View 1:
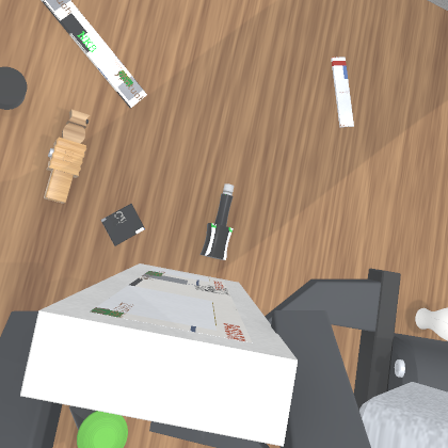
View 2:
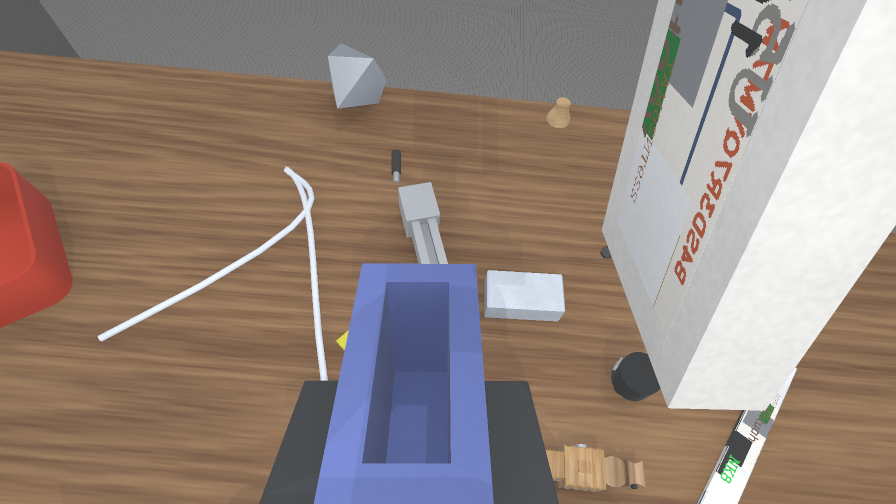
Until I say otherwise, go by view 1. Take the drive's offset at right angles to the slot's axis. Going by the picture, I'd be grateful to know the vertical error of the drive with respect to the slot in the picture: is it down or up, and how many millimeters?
Up, 30.2 mm
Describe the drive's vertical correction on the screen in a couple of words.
Move it down
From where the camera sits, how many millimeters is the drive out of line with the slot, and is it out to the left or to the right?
5.7 mm, to the right
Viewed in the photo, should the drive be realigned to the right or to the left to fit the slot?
Left
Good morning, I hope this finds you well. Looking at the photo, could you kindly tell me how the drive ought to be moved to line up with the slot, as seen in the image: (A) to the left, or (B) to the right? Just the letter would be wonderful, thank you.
A
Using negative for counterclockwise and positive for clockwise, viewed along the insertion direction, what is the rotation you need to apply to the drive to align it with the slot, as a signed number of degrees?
-2°
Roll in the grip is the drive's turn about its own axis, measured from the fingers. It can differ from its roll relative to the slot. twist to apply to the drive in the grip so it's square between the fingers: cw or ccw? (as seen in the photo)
ccw
